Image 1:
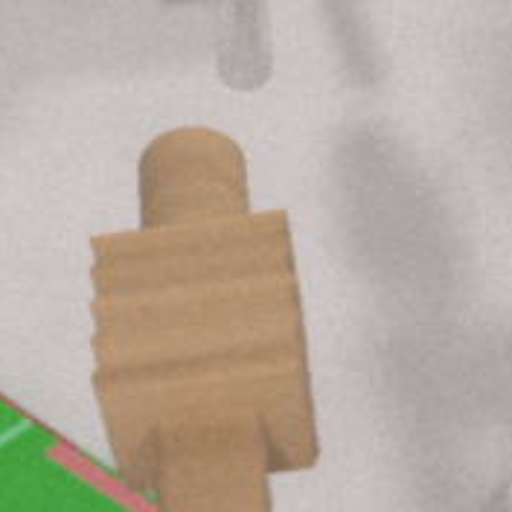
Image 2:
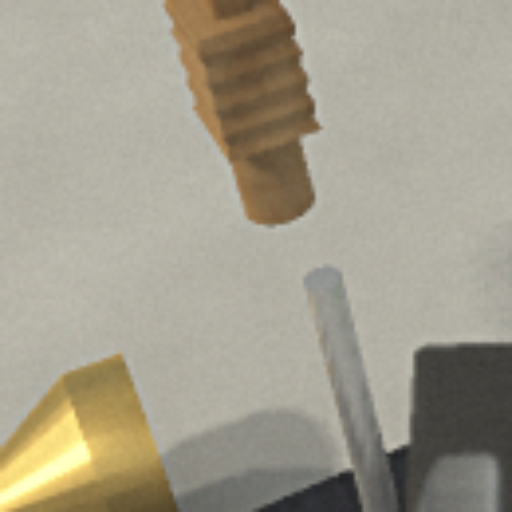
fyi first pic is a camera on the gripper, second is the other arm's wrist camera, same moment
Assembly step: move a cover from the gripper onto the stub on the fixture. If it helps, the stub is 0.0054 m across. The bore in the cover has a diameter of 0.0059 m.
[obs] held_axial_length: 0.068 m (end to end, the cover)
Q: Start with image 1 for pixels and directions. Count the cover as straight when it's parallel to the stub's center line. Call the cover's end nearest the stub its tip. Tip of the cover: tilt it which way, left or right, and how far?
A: 2° to the right
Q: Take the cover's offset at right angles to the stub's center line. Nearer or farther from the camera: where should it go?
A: farther
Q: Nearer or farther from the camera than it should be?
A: nearer
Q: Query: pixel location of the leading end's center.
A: (191, 165)
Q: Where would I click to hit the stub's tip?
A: (244, 69)
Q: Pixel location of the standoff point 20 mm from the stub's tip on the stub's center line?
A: (250, 211)
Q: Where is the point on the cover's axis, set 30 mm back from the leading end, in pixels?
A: (209, 423)
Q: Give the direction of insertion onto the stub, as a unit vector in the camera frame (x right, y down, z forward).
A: [-0.04, -0.73, 0.68]
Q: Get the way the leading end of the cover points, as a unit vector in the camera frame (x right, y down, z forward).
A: [-0.08, -0.73, 0.68]
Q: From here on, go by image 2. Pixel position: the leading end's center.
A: (280, 206)
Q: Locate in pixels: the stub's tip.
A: (322, 278)
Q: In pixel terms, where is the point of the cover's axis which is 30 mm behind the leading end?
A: (227, 10)
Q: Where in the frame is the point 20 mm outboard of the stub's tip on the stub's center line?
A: (293, 164)
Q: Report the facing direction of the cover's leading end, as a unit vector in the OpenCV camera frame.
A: [0.12, 0.84, 0.53]
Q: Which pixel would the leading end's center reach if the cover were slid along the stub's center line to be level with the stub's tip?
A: (307, 306)
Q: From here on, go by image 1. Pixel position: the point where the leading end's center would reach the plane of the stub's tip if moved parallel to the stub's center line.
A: (190, 42)
